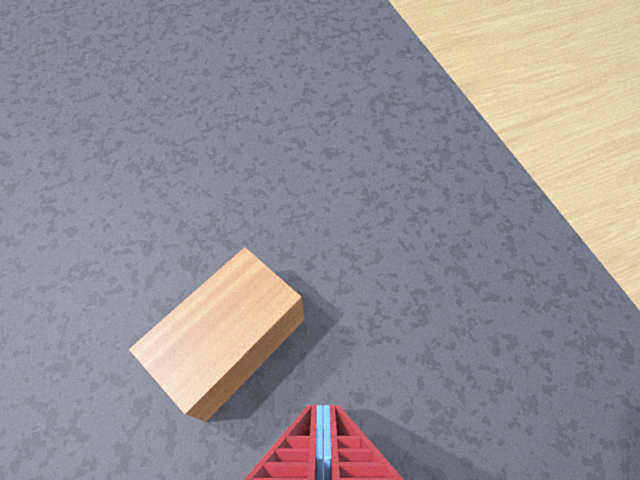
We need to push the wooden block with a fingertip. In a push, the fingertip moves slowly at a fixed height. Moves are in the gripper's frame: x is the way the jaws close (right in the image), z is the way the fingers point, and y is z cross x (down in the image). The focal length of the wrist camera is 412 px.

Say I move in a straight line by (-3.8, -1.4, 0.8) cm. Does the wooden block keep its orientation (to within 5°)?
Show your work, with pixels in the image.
The push goes from (323, 431) to (206, 377).
In the image, it goes mostly left.
The center of mass is at (225, 333).
The push's line passes below the center of mass.
Pushing left, below the center of mass, turns it clockwise.
Answer: No.

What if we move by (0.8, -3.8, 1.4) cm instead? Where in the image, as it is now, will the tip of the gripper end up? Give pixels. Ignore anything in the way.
(347, 300)
